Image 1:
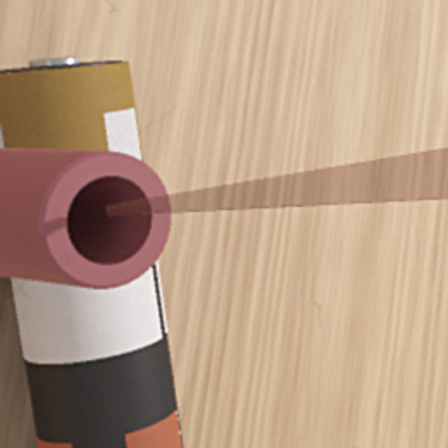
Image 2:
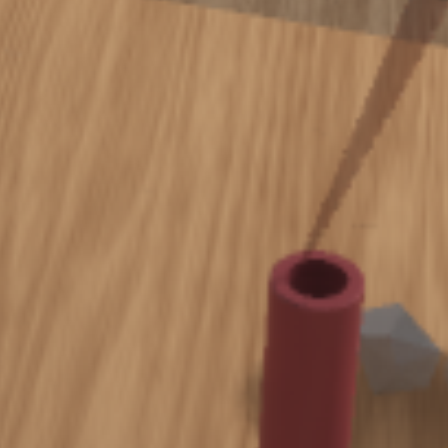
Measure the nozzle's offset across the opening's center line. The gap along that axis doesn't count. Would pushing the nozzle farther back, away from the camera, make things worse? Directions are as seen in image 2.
Yes
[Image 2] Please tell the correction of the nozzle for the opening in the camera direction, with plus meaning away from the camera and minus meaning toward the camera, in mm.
-1.0 mm
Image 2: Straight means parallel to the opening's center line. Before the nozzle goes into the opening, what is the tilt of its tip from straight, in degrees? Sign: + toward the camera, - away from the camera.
+10°
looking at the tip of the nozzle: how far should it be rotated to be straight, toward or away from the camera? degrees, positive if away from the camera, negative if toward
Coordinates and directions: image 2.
+10°
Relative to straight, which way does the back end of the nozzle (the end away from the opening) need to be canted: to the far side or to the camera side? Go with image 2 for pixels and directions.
Camera side
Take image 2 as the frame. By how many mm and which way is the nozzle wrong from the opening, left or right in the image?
2.1 mm left
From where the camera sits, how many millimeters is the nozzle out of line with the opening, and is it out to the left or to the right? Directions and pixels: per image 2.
2.1 mm, to the left
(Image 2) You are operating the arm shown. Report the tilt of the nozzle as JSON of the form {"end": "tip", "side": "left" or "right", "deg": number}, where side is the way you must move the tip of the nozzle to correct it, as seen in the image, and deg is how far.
{"end": "tip", "side": "right", "deg": 19}
